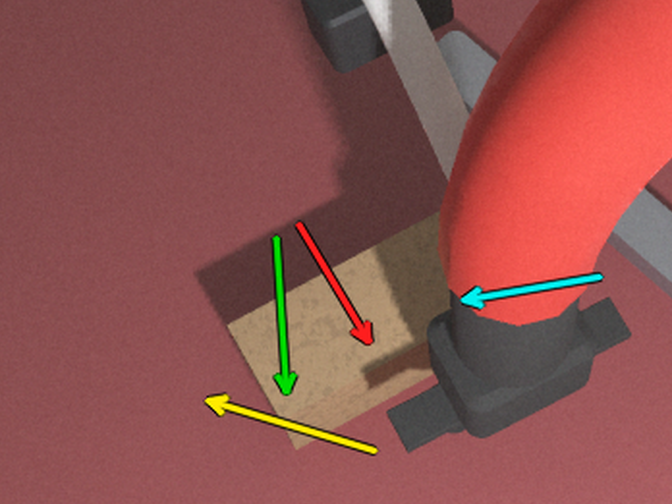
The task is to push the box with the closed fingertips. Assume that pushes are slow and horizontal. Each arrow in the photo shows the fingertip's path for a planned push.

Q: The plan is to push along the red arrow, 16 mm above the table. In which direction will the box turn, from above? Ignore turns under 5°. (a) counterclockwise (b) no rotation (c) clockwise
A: b

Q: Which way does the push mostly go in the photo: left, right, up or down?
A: down
